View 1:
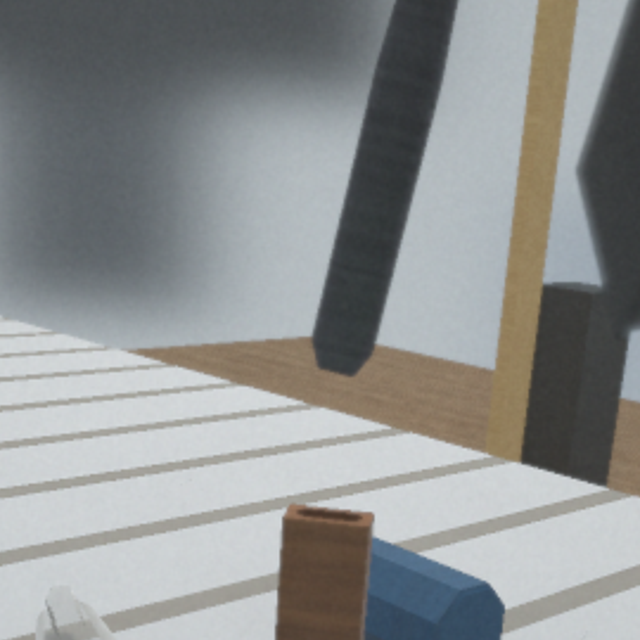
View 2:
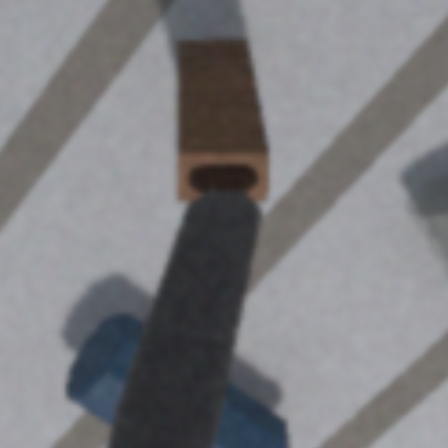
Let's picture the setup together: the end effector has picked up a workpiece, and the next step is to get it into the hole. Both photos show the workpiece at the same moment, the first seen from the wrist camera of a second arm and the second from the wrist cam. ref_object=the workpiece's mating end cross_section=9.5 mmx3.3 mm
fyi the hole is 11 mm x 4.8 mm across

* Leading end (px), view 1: [335, 371]
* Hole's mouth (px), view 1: [329, 514]
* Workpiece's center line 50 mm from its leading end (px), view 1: [423, 17]
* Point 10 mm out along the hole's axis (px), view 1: [333, 455]
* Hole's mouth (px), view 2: [222, 178]
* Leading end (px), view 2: [227, 197]
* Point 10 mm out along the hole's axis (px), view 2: [225, 209]
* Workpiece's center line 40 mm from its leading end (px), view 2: [172, 398]
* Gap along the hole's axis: 25 mm
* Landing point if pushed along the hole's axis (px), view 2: [220, 120]
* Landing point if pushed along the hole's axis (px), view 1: [323, 532]
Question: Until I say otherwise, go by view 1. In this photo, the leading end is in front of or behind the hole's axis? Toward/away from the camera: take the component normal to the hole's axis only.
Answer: In front
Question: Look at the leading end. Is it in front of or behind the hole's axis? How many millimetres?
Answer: In front, 10 mm
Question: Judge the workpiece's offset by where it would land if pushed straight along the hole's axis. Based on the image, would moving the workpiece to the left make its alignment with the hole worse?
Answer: Yes
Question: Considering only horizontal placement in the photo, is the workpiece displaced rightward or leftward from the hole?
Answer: It's displaced leftward.
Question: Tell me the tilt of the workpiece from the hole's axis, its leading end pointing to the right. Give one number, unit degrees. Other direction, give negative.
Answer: -10
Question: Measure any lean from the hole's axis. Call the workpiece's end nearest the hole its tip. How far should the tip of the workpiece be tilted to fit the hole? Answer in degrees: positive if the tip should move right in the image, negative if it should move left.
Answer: +10°
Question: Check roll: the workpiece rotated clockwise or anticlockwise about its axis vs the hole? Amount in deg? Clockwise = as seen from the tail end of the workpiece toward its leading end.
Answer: Anticlockwise, 2°
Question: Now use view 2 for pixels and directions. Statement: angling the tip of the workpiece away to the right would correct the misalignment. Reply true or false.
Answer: false
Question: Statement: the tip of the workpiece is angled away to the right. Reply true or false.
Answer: true
